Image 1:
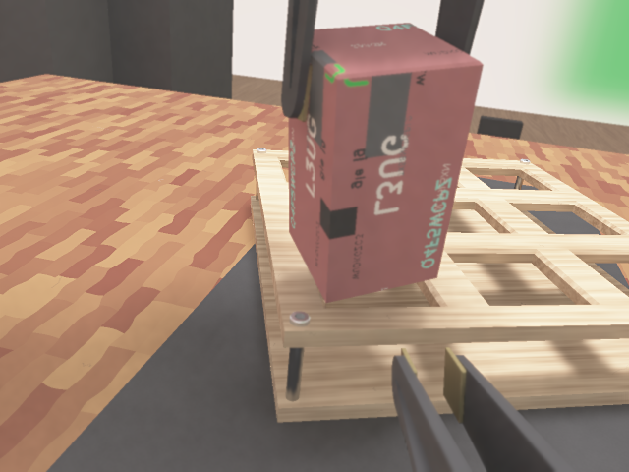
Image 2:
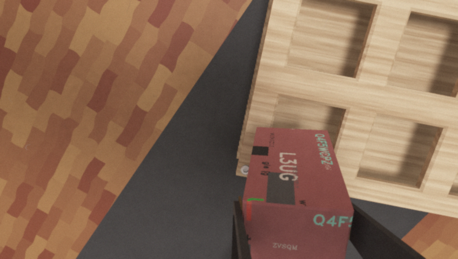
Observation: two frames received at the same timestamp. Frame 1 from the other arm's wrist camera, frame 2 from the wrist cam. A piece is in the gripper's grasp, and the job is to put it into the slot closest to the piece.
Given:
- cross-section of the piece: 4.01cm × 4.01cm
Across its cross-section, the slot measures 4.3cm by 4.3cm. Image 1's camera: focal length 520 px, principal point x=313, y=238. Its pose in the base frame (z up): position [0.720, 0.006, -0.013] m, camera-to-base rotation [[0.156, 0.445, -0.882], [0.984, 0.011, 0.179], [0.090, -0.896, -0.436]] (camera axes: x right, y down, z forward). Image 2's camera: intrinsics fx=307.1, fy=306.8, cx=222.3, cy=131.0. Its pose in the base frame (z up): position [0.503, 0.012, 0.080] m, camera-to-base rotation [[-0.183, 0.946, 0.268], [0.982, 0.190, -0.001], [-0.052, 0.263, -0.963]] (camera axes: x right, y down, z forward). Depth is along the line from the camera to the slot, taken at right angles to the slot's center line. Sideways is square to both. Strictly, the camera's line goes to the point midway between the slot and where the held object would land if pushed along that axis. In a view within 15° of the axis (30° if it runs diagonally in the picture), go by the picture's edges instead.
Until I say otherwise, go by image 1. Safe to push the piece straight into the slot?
No. Tilt the piece's rear end 2 deg to the right and 11 deg further from the camera, pivoting on its tip. Turn it 11 deg clockwise, as seen from its rear end. Shift the piece 5.3 mm to the right and 14.8 mm further from the camera. Then guide it straight in.
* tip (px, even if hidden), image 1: x=359, y=255
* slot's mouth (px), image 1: x=370, y=274
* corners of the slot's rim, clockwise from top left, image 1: x=308, y=248, x=405, y=249, x=442, y=304, x=327, y=305
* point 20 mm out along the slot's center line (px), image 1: x=378, y=228
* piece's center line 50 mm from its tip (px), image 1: x=371, y=125
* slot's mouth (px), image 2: x=304, y=135
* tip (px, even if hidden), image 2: x=289, y=158
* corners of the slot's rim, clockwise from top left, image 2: x=279, y=96, x=347, y=109, x=328, y=172, x=264, y=159
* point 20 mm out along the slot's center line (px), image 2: x=311, y=144
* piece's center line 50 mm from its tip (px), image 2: x=291, y=210
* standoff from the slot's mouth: 14.9 mm
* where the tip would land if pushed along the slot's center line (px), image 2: x=285, y=150
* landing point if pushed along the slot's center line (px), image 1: x=354, y=291
